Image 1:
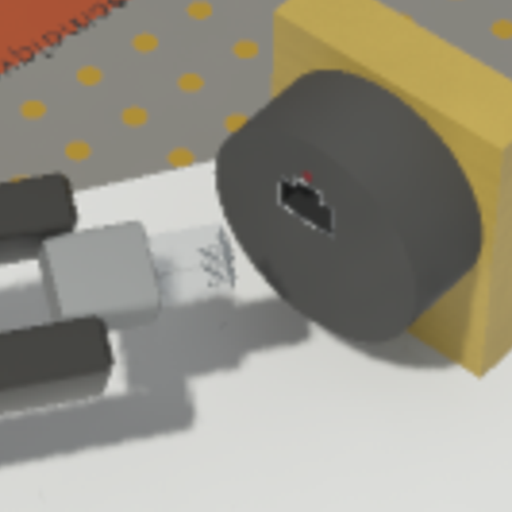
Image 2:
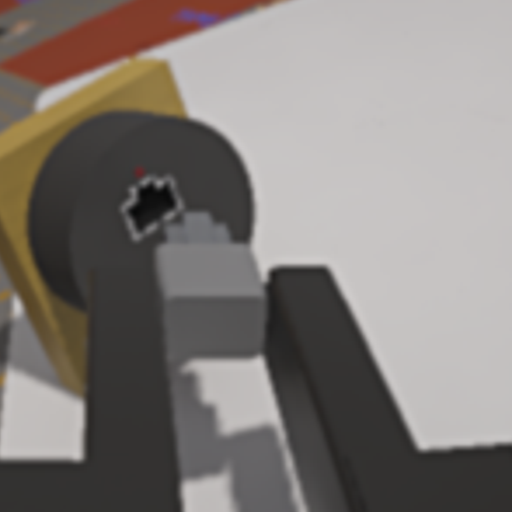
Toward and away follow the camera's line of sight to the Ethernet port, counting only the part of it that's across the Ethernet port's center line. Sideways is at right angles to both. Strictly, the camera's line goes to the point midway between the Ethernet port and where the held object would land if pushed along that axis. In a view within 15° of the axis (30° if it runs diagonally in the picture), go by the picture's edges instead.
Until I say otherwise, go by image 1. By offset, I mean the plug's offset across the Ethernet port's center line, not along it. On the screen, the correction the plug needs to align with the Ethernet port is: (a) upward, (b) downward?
(b) downward
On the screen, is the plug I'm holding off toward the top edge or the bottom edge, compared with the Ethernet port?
top
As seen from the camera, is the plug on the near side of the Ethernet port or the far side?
far
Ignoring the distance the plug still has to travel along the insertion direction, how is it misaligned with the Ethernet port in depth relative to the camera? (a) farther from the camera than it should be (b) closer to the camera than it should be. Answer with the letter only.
a
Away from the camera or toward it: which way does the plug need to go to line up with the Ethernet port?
toward
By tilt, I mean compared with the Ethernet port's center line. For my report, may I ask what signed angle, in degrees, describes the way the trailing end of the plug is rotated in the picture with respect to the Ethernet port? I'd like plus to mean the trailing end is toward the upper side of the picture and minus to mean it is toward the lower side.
+30.0°
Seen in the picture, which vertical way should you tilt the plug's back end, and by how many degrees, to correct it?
Down, 30.0°
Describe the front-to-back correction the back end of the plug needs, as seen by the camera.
Leaning toward the camera
